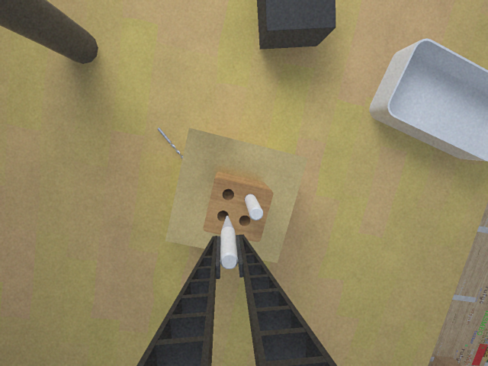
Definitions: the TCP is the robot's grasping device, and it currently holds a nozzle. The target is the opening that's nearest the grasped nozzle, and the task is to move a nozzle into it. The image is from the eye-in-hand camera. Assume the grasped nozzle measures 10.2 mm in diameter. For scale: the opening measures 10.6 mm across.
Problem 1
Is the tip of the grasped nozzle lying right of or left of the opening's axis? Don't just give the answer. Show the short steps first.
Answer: Tip at (227, 216), opening at (222, 216)
Gap along the axis ≈ 8.4 mm
Pushed straight in, it lands at (227, 213)
Its miss has a component of 4.3 px right
Scale that way ≈ 1.11 px/mm
Offset = 4.3 / 1.11 = 3.9 mm
Answer: Right
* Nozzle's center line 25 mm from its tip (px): (227, 227)
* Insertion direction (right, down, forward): [-0.08, -0.18, 0.98]
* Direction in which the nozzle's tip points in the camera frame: [-0.08, -0.18, 0.98]
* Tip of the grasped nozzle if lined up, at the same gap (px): (222, 219)
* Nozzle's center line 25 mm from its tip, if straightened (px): (227, 227)
